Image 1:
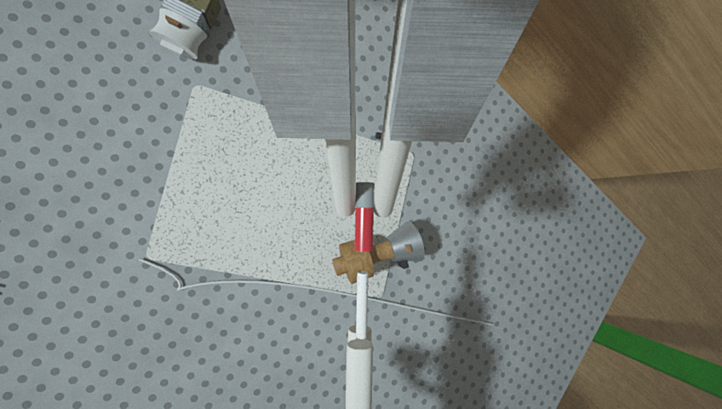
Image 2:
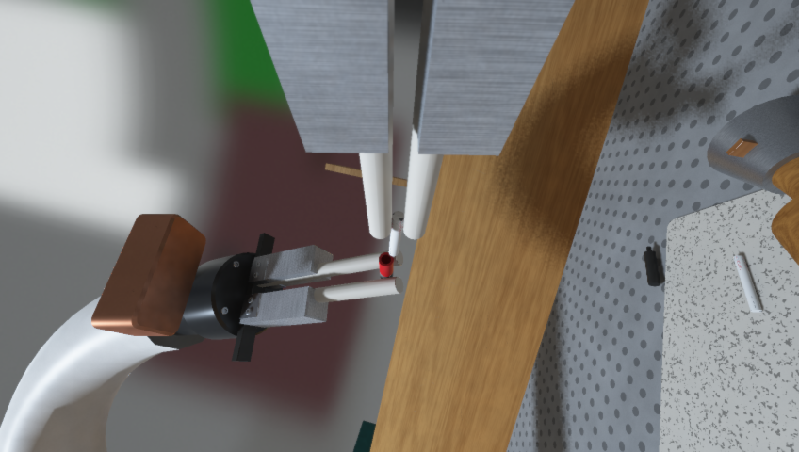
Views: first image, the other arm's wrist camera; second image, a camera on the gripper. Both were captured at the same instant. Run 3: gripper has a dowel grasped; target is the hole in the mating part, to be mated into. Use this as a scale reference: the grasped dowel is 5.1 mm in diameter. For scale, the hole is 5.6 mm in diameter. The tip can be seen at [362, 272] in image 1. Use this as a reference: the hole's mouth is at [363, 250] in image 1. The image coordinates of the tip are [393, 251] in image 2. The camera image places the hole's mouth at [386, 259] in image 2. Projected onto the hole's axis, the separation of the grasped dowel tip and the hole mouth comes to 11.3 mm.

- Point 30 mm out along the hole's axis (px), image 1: [362, 316]
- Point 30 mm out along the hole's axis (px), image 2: [385, 236]
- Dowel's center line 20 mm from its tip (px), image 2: [395, 236]
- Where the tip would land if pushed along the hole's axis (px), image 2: [393, 259]
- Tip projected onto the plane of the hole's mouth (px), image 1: [363, 248]

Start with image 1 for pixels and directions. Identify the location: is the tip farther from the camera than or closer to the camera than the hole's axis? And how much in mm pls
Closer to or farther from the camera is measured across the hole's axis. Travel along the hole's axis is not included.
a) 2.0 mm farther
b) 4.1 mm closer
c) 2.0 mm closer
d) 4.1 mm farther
d

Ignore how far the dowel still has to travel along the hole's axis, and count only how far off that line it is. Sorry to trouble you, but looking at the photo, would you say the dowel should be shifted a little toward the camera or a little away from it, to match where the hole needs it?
toward

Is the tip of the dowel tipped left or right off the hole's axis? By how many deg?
0°

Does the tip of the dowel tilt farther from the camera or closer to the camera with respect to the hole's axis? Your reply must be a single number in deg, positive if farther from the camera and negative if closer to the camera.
-2
